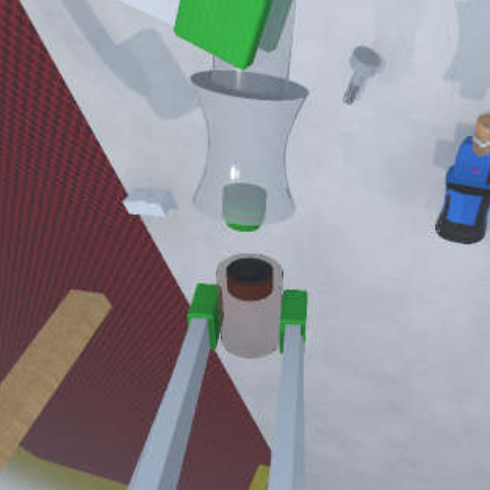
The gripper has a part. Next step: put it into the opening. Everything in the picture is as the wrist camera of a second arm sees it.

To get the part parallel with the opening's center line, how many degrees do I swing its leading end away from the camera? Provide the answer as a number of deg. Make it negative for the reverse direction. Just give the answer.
2

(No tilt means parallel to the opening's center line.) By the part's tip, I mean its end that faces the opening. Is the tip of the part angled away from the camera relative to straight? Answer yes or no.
no

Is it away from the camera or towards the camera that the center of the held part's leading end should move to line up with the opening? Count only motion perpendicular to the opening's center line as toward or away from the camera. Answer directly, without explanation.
towards
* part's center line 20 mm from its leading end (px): (247, 143)
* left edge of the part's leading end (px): (226, 223)
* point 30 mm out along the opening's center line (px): (247, 153)

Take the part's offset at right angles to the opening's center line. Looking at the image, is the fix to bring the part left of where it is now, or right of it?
The fix is to bring it right.

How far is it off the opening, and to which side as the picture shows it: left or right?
1 mm to the left
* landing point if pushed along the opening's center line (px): (244, 259)
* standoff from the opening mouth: 10 mm
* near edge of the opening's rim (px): (250, 282)
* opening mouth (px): (249, 269)
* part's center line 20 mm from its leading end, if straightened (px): (241, 144)

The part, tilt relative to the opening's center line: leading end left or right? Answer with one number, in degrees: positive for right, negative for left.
-4

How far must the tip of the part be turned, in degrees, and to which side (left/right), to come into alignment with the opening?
4 degrees, right
